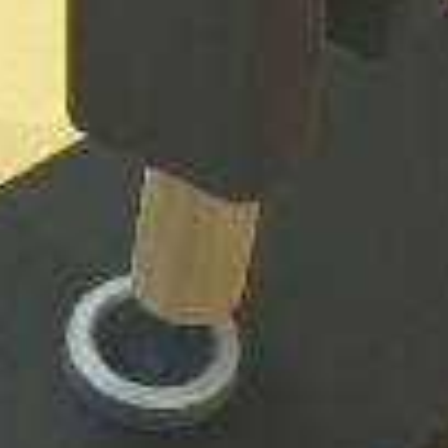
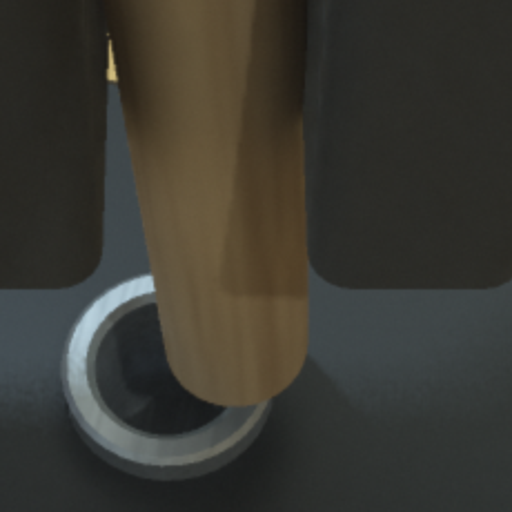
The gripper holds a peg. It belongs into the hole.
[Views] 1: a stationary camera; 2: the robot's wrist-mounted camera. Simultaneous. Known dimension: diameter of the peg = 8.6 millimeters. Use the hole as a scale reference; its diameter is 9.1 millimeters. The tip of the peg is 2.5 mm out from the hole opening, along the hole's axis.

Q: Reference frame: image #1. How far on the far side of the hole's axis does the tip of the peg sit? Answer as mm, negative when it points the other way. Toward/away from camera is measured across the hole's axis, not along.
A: 3.9

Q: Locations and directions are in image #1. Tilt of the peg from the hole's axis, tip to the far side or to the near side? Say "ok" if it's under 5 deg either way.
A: ok

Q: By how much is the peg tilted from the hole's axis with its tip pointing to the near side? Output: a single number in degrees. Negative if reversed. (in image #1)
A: -2
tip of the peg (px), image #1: [186, 280]
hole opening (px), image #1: [155, 336]
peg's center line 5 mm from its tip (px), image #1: [194, 237]
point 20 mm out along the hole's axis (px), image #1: [190, 153]
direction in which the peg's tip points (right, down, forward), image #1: [-0.15, 0.72, 0.67]
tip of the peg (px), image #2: [236, 340]
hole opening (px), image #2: [167, 363]
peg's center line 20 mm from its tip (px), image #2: [220, 166]
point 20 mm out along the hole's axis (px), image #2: [153, 197]
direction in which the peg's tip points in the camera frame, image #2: [0.06, 0.34, 0.94]
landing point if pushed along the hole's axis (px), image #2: [236, 358]
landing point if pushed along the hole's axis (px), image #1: [182, 301]
